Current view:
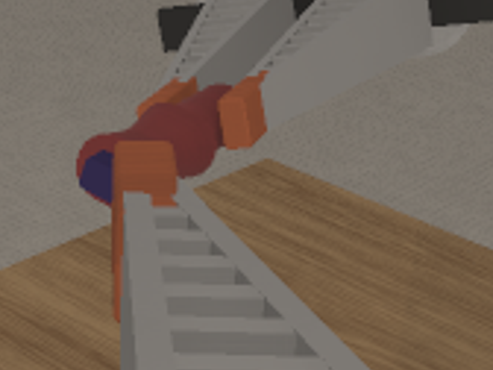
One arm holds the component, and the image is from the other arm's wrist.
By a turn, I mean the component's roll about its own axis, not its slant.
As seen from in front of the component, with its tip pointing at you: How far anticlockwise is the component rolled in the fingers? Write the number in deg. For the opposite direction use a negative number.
-30
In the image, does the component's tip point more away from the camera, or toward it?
Toward
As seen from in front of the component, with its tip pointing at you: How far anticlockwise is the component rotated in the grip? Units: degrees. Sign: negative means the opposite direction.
-30
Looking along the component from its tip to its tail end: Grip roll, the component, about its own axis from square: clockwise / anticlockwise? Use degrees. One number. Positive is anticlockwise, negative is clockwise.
-30
